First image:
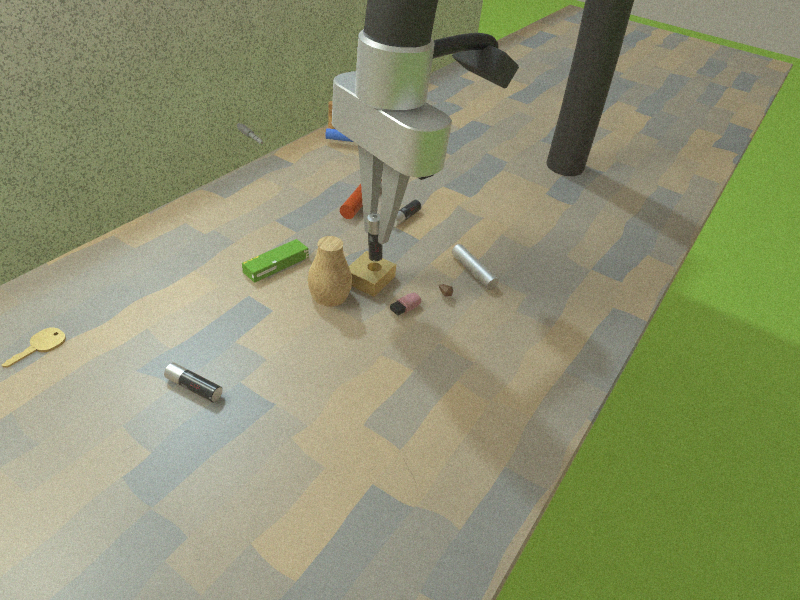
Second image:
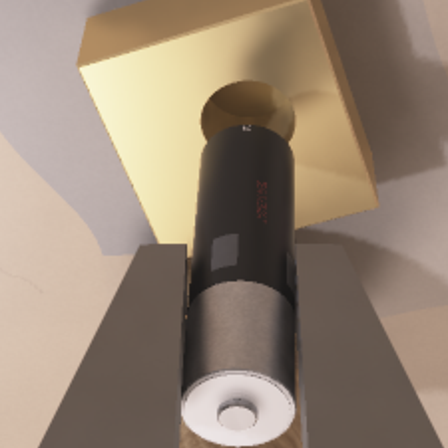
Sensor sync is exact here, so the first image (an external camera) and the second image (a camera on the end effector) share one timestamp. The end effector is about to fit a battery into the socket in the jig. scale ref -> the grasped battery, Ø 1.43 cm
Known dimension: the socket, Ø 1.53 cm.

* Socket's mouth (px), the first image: (374, 266)
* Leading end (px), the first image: (375, 257)
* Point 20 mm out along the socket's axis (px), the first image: (375, 251)
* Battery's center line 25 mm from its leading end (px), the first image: (375, 237)
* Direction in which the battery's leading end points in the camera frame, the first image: [-0.01, 0.72, 0.69]
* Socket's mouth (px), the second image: (248, 122)
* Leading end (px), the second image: (247, 161)
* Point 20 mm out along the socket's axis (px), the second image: (247, 192)
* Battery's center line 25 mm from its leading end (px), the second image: (243, 272)
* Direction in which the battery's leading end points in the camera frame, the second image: [0.03, -0.63, 0.77]
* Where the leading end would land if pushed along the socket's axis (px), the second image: (247, 119)
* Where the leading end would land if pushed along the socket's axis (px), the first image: (374, 266)
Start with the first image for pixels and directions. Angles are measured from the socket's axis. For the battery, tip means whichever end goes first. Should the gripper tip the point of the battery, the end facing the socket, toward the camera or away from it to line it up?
Toward the camera
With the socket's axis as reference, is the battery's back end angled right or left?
Left
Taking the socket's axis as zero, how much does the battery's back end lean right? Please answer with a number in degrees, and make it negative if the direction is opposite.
-5
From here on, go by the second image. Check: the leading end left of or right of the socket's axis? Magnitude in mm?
0 mm
